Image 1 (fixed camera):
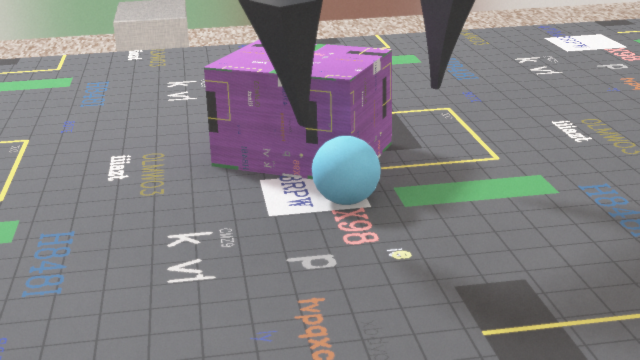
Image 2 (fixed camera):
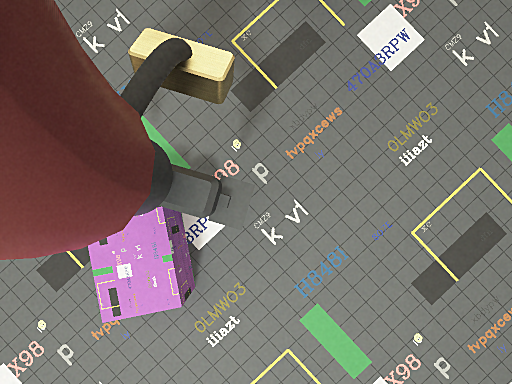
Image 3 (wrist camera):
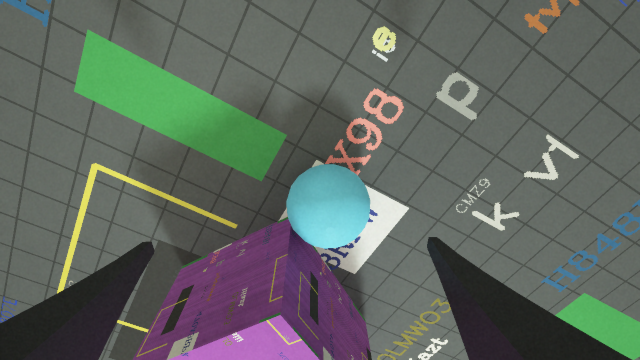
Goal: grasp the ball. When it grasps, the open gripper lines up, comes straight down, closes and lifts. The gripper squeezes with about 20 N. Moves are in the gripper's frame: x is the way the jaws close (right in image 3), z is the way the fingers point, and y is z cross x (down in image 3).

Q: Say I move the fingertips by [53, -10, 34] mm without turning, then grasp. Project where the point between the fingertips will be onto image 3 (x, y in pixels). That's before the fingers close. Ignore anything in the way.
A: [413, 176]

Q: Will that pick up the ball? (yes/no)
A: no
